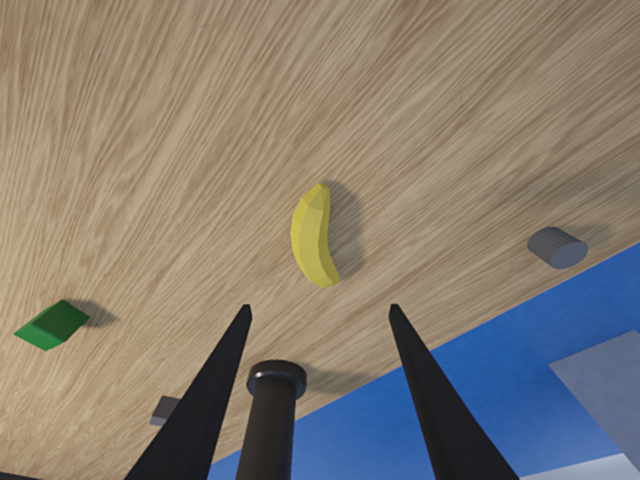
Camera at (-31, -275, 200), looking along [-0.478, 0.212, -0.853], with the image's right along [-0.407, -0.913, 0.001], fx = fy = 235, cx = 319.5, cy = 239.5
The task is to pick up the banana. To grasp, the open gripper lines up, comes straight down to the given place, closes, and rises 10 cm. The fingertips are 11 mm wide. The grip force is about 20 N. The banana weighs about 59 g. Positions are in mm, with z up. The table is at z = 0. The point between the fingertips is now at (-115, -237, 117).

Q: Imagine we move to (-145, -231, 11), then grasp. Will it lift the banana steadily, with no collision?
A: Yes

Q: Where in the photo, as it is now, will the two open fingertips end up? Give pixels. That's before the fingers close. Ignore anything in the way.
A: (290, 245) and (363, 245)

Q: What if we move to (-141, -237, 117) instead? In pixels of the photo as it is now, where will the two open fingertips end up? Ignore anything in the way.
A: (276, 338) and (401, 338)

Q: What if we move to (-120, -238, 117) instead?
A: (256, 315) and (392, 314)

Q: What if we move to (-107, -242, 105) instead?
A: (254, 279) and (387, 278)

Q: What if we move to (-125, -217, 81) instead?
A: (247, 284) and (350, 284)
